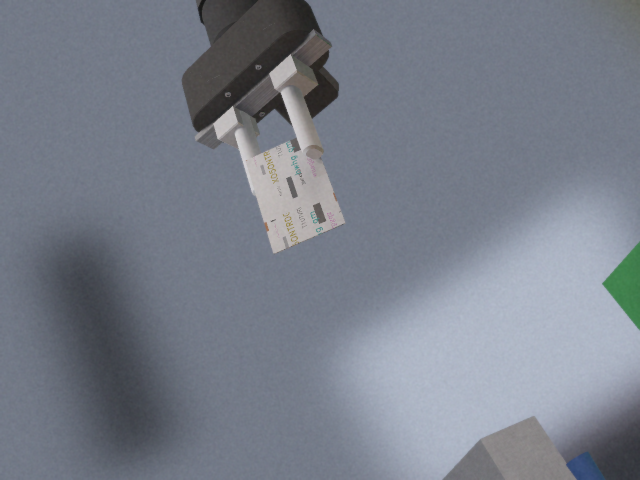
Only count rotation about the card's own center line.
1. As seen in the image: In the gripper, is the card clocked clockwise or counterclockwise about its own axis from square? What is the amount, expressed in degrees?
22° clockwise
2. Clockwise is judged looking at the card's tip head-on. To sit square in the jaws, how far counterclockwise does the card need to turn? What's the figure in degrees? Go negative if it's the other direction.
22
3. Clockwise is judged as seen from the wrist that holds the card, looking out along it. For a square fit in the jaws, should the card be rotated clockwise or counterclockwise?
Clockwise
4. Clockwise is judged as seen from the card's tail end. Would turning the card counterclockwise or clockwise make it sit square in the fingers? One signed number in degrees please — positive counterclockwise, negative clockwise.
-22
